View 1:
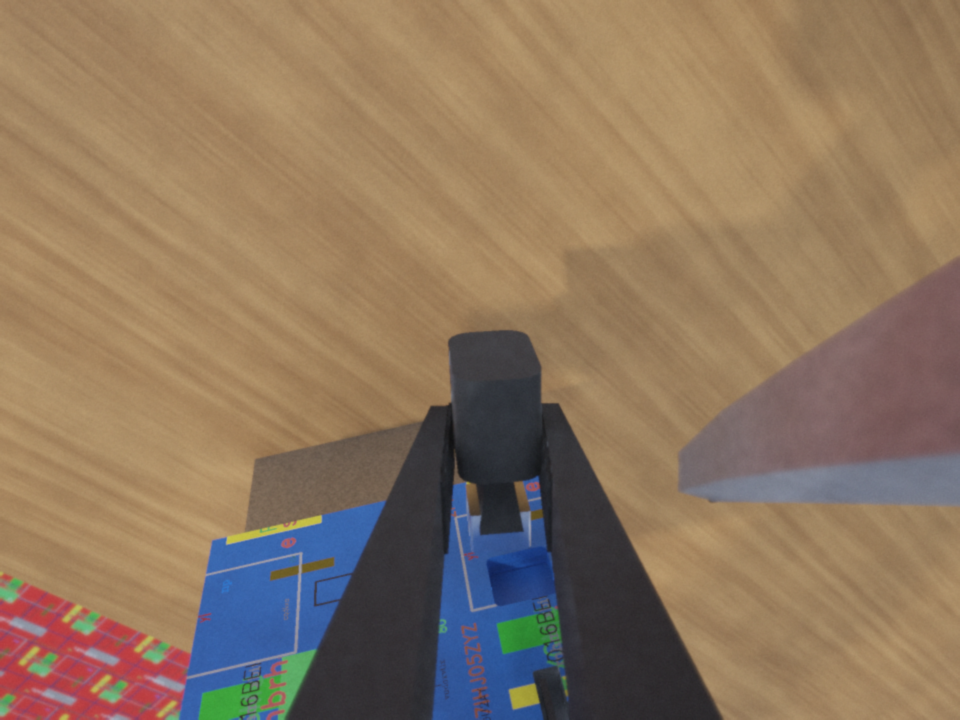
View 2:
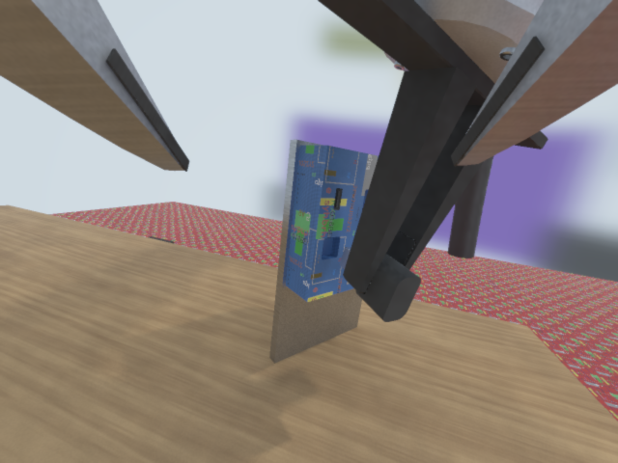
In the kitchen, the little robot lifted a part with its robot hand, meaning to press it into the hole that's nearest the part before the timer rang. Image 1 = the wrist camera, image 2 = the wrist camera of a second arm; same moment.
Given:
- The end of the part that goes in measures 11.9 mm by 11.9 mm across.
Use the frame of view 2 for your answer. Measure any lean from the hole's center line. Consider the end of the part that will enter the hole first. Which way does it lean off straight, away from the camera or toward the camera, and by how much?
Away from the camera, 4°
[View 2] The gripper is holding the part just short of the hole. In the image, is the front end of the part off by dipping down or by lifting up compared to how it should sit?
up
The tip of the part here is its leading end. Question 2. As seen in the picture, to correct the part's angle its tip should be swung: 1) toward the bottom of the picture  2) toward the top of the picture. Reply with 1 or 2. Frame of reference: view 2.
1
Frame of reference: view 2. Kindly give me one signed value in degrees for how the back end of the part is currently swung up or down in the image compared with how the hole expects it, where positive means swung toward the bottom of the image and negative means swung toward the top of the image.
+13°
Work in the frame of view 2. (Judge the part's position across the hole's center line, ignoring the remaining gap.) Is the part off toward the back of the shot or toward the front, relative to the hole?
Toward the back
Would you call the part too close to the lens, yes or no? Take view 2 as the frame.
No
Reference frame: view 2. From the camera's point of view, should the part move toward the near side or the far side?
Toward the near side.
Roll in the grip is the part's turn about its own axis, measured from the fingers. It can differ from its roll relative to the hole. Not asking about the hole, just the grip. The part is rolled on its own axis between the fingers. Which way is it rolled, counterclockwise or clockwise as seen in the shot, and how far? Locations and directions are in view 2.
Counterclockwise, 6°
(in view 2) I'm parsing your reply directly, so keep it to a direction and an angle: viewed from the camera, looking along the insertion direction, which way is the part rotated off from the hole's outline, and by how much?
clockwise 2°
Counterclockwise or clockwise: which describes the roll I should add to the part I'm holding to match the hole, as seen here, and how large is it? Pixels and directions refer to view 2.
Counterclockwise, 2°.
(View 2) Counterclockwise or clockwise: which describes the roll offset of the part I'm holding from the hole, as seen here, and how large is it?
Clockwise, 2°.
